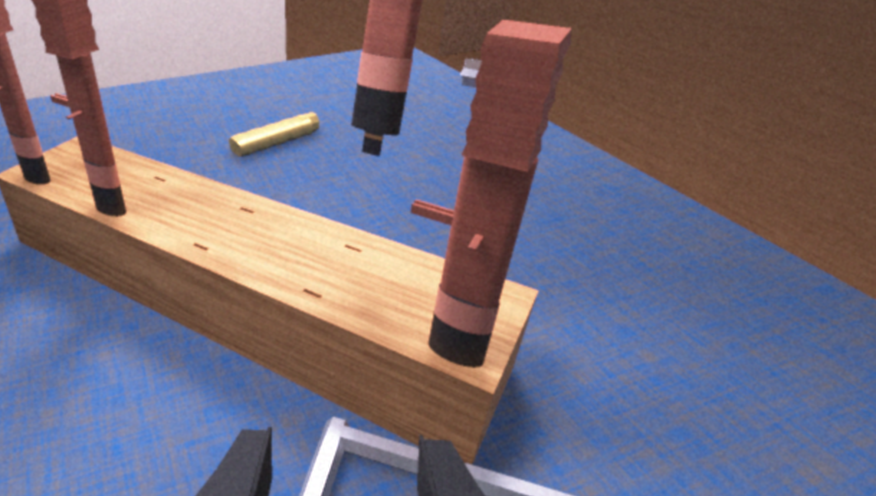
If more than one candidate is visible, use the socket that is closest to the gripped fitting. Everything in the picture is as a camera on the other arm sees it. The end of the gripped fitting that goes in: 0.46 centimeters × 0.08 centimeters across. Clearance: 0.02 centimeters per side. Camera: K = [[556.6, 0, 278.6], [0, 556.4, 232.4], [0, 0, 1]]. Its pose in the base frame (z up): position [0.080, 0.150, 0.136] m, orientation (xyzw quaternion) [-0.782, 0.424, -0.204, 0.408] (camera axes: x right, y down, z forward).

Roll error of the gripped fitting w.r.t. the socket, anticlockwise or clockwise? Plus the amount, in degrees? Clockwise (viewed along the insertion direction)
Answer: Can't tell exactly from this view: probably between 21 deg clockwise and 13 deg anticlockwise. A closer look or another angle would help.
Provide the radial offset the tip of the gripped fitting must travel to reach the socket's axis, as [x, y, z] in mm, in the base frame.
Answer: [-0.9, 2.6, 0.0]
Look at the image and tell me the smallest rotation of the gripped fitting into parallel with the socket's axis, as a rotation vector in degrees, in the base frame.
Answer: [0, -12, 0]
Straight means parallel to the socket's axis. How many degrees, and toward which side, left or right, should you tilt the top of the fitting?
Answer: 5 degrees, left
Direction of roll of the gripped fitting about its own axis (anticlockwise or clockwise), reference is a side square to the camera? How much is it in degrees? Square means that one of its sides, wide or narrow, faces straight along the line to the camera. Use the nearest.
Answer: Can't tell exactly from this view: probably between 48 deg clockwise and 15 deg clockwise. A closer look or another angle would help.
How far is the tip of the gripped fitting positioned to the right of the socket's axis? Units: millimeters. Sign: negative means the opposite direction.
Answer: 2.8
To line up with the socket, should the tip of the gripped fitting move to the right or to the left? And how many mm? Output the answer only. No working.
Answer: left, 2.8 mm
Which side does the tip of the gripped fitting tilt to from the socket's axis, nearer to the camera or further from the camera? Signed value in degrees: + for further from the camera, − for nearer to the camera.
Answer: -11
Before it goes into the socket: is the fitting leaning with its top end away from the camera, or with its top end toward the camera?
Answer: away
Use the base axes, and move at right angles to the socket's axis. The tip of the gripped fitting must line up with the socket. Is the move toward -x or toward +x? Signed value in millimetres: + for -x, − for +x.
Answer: 0.9
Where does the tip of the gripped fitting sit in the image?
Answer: x=370, y=154
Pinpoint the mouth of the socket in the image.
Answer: x=353, y=248
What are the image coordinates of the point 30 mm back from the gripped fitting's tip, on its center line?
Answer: x=392, y=22
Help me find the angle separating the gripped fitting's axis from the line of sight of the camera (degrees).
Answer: 74 deg
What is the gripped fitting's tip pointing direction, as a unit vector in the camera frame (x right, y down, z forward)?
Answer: [-0.08, 0.90, 0.43]
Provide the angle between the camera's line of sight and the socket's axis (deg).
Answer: 53 deg
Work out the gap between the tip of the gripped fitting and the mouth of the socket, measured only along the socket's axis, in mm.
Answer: 29.3 mm
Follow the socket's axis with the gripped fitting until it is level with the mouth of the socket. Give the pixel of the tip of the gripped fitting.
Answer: x=363, y=249
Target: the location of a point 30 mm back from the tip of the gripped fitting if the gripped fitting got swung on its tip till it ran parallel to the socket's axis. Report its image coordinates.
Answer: x=380, y=26
